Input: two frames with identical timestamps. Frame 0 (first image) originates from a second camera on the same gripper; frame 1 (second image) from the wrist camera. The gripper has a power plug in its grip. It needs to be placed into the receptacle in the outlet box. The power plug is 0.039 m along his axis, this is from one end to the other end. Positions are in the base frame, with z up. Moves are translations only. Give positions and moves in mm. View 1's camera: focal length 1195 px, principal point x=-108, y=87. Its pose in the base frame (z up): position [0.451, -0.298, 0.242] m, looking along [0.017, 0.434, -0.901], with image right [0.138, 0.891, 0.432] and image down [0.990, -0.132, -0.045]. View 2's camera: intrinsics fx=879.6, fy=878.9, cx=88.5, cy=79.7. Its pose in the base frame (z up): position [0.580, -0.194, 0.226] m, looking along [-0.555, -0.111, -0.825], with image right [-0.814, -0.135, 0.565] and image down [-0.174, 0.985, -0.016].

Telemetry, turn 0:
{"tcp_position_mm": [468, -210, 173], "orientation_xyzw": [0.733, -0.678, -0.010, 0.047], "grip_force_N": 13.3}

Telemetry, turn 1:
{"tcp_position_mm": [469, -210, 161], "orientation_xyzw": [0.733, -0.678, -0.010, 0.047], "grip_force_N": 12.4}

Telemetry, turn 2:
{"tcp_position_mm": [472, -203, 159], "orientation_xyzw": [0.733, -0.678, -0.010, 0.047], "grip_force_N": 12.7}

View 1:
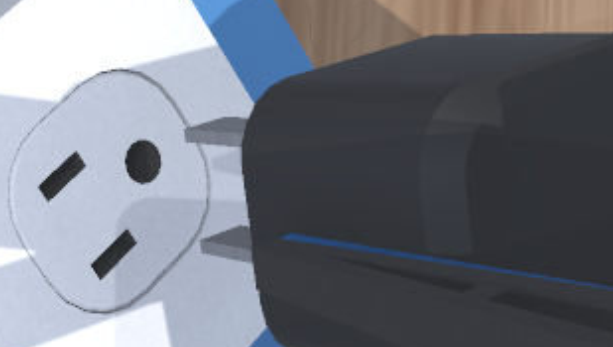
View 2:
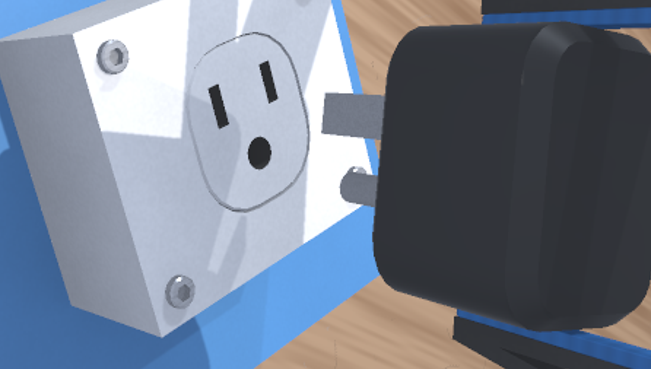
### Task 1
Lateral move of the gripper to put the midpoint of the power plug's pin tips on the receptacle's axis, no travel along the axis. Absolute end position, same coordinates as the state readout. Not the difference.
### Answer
[474, -207, 159]

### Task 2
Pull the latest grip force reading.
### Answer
12.7 N
